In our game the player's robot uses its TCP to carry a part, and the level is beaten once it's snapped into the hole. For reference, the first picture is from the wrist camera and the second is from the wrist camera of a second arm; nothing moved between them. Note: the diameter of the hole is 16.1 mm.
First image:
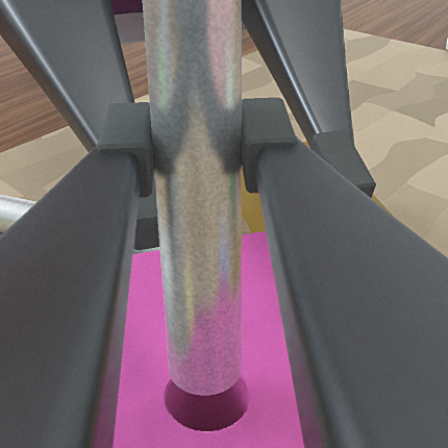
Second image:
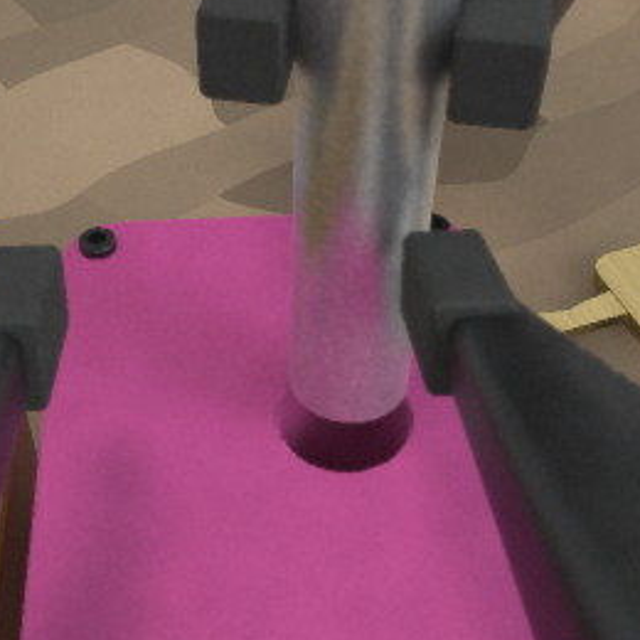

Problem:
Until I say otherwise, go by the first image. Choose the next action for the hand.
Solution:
It's lined up and straight, so guide it straight in.
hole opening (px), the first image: x=207, y=394
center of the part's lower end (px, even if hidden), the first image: x=205, y=369
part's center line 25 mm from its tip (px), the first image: x=201, y=262
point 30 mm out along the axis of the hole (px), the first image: x=203, y=269
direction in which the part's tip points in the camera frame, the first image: [0.03, 0.89, 0.45]
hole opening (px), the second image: x=343, y=415
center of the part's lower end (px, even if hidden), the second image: x=348, y=381
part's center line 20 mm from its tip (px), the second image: x=357, y=257
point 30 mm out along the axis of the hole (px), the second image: x=356, y=233
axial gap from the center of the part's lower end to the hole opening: 6.6 mm
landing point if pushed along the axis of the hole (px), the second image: x=345, y=416
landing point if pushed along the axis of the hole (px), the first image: x=206, y=394
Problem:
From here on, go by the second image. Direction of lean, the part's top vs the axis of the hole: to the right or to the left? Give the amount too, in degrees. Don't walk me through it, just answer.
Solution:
0 degrees
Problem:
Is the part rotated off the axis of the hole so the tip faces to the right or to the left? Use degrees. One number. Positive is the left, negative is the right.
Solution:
0
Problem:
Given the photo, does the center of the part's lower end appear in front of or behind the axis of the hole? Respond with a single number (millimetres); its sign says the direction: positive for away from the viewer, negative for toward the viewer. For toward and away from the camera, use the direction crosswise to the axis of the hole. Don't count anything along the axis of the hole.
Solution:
0.0
